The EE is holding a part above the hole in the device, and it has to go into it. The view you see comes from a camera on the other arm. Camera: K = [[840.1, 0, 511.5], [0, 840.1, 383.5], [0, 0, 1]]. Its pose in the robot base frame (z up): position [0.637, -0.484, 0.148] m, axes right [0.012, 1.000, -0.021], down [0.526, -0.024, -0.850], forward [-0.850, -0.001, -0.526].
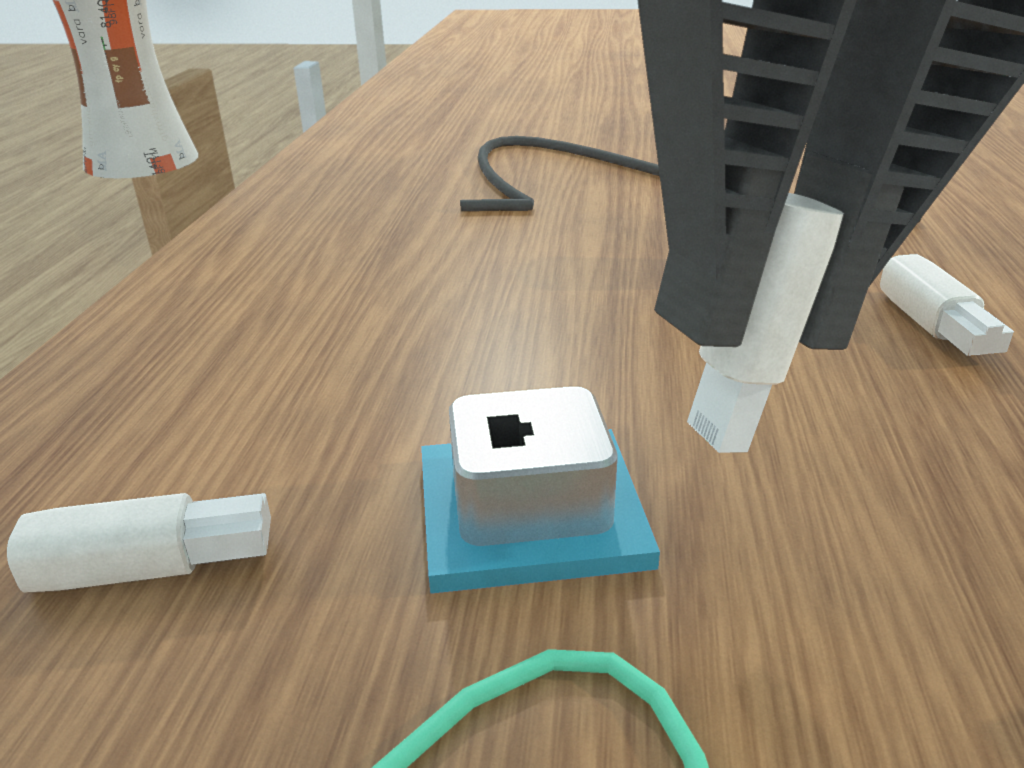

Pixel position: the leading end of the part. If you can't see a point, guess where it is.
(716, 437)
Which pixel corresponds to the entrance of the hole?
(505, 431)
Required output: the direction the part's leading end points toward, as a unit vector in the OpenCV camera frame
[-0.20, 0.89, 0.41]
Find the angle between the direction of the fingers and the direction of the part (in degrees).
2
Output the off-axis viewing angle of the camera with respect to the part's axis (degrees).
66
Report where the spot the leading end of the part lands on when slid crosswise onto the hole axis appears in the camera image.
(505, 417)
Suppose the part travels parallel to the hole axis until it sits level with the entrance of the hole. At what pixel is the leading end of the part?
(714, 452)
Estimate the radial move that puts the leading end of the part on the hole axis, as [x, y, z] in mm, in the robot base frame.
[-8.8, -40.7, 0.0]
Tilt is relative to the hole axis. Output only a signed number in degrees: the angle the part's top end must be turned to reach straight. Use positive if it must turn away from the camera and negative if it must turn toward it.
-8
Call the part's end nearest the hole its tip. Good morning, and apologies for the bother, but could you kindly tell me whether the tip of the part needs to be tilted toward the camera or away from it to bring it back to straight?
Away
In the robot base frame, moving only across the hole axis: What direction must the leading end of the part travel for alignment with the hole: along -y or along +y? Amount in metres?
0.0407 m -y
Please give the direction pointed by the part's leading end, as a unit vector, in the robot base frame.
[0.11, -0.22, -0.97]
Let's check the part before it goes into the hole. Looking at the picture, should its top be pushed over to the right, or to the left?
Left
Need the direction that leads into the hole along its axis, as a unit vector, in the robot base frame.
[0.00, 0.00, -1.00]
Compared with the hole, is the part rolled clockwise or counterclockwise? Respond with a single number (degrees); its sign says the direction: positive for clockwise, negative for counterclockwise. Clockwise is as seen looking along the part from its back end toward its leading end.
-12
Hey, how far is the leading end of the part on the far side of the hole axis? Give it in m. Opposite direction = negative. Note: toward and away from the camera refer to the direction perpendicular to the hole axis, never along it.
-0.0032
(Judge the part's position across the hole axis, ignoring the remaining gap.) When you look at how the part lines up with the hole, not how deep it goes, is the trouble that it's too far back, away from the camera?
No
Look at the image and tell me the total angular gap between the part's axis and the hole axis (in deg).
14
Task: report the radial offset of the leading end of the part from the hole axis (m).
0.0416
